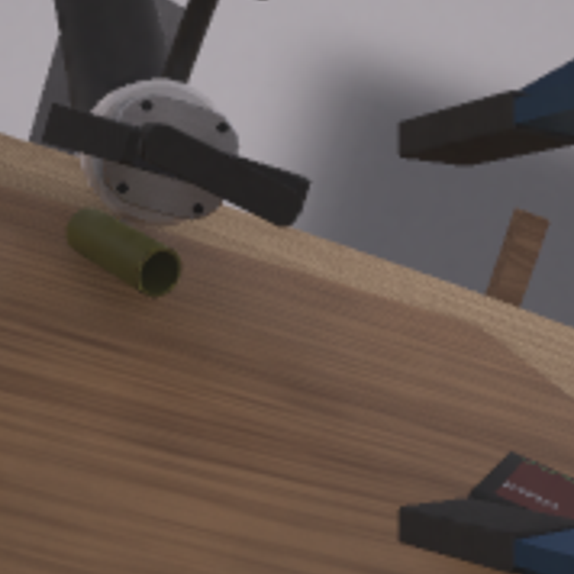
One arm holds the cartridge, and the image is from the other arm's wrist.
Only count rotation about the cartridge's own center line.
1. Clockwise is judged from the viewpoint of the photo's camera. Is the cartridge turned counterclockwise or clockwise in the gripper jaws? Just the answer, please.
clockwise
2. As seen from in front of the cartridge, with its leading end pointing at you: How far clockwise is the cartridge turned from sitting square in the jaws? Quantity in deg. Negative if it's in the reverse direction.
11
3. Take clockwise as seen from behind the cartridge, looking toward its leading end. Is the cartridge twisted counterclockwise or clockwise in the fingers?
counterclockwise
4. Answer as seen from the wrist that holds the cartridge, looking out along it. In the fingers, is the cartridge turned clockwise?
no
